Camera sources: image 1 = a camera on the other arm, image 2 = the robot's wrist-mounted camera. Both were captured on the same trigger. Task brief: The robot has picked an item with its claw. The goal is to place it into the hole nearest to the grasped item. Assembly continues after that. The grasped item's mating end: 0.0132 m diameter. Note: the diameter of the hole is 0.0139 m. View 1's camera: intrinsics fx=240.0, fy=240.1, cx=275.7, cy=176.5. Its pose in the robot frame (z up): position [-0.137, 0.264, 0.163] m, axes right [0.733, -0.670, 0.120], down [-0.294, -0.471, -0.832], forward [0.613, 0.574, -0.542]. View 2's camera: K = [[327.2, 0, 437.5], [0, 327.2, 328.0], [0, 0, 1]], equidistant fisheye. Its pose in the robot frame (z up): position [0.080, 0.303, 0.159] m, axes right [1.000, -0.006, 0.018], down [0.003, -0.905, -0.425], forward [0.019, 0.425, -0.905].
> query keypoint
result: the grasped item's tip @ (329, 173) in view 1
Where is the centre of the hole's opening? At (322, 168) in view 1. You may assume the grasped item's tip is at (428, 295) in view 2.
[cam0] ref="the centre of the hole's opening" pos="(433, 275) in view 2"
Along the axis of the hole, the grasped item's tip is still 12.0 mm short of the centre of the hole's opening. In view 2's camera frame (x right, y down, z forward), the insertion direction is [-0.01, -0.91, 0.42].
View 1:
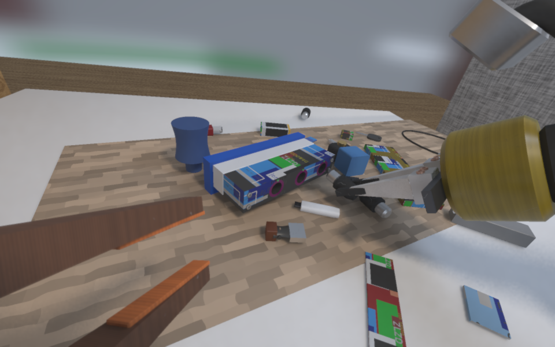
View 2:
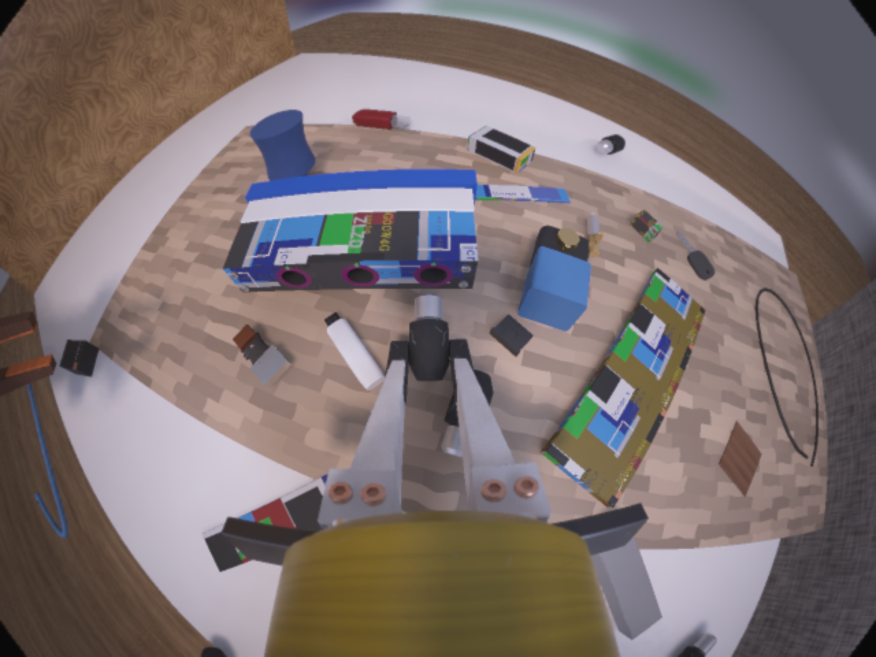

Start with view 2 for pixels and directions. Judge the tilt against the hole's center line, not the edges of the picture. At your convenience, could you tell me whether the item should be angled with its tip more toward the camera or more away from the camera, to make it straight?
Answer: Away

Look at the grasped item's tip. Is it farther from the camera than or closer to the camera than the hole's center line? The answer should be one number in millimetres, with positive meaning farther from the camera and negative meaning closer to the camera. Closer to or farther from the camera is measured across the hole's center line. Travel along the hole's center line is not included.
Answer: -0.3

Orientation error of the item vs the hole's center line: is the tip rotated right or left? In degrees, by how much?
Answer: Left, 1°

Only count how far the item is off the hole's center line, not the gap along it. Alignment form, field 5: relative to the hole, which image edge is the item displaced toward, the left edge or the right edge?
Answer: Left edge

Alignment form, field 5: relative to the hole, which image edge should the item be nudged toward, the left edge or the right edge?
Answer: Right edge
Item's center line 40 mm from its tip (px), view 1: (356, 196)
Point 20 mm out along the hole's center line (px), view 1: (335, 176)
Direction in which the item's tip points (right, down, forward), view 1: [-0.64, -0.62, 0.45]
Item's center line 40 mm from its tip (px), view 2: (429, 379)
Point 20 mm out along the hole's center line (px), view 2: (433, 310)
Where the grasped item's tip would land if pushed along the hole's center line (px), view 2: (428, 275)
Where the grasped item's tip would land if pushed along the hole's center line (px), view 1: (321, 168)
